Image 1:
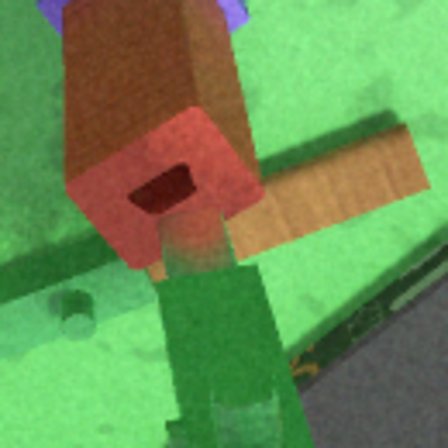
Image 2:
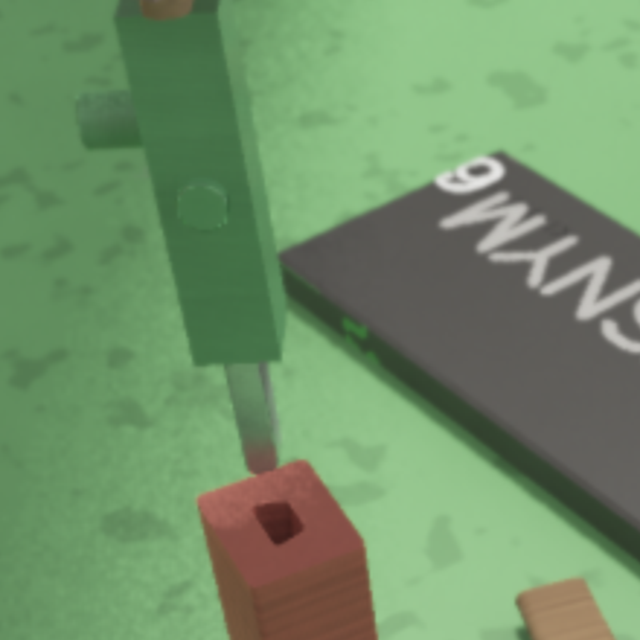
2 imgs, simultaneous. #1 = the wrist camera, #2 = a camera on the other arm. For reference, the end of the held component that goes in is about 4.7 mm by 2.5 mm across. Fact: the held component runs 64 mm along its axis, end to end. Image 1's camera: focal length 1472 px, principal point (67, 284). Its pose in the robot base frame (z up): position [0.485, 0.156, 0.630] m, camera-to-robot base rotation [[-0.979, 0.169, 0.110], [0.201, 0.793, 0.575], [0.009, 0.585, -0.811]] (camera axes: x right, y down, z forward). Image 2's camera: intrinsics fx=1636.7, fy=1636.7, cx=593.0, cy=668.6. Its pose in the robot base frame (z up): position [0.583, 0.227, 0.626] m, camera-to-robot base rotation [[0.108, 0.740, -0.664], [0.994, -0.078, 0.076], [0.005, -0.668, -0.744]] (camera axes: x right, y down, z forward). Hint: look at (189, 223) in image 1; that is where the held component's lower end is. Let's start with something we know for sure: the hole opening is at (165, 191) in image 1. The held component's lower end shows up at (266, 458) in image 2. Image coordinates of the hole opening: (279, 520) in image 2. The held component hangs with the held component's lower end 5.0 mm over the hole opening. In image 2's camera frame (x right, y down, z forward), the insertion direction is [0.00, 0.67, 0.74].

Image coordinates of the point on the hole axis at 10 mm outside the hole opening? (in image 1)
(174, 272)
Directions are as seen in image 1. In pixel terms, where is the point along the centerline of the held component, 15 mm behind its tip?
(221, 352)
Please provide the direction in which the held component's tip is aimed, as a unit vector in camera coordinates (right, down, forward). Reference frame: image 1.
[-0.06, -0.56, 0.83]
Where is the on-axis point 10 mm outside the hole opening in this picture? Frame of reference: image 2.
(260, 418)
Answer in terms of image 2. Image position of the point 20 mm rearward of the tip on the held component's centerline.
(217, 217)
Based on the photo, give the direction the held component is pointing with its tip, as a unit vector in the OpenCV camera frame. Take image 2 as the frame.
[0.02, 0.71, 0.70]
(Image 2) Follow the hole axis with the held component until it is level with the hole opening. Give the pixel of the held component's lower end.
(275, 508)
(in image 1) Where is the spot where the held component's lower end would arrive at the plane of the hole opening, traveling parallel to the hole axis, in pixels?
(183, 184)
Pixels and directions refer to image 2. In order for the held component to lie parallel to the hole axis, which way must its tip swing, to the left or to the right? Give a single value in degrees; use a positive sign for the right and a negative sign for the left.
-0.6
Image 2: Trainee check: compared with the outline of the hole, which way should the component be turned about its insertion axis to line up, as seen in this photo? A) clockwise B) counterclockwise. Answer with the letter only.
B
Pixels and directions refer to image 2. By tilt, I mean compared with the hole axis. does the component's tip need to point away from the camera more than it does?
yes
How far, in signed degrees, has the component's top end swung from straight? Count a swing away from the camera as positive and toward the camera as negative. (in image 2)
+3.6°
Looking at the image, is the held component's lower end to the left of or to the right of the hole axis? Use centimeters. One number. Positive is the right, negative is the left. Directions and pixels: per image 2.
0.0
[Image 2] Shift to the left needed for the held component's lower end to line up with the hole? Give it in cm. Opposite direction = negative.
0.0
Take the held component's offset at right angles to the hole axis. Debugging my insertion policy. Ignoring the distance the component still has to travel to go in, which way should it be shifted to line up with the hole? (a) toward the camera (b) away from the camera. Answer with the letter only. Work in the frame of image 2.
a
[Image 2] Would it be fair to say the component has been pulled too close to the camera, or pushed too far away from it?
pushed
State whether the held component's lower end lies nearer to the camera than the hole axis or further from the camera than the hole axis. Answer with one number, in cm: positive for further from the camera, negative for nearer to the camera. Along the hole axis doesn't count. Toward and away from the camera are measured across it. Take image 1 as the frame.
0.0
